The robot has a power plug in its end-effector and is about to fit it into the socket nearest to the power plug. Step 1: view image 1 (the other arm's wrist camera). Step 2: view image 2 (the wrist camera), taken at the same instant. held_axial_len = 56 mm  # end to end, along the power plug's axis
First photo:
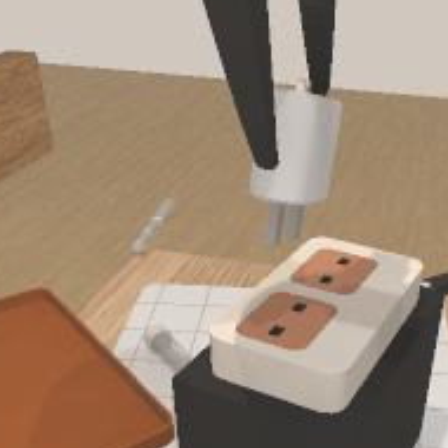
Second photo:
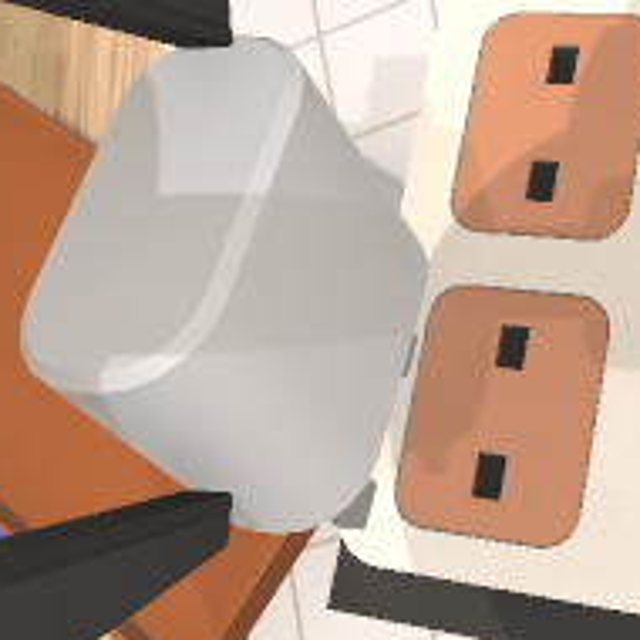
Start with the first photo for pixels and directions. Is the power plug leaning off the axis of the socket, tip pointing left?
yes
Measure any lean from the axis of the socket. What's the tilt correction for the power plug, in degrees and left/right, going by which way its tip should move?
8° right
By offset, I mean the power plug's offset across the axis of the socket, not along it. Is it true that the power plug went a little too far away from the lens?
No
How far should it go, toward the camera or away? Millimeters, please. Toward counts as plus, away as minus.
-8.5 mm
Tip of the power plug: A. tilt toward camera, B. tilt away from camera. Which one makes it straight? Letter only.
B
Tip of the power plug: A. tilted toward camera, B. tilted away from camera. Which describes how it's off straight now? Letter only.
A
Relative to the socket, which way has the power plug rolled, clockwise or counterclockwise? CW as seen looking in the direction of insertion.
counterclockwise
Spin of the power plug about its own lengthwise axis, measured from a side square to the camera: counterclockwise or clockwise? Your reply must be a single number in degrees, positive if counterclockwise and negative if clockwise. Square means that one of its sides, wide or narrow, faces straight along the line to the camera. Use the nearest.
-20
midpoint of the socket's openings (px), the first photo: x=288, y=318
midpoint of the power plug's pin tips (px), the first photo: x=282, y=242
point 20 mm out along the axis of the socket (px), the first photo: x=288, y=279
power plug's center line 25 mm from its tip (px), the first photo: x=292, y=178
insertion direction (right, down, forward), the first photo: [-0.03, 0.83, 0.56]
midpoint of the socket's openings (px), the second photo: x=500, y=410
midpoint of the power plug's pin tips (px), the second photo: x=380, y=430
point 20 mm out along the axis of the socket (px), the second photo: x=451, y=391
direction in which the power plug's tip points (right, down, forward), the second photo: [0.24, 0.53, 0.81]
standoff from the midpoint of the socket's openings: 41.3 mm
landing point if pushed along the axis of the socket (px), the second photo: x=497, y=464
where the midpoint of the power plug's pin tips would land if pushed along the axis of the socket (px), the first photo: x=281, y=329
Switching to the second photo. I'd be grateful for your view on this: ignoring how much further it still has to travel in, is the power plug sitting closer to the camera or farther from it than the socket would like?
closer
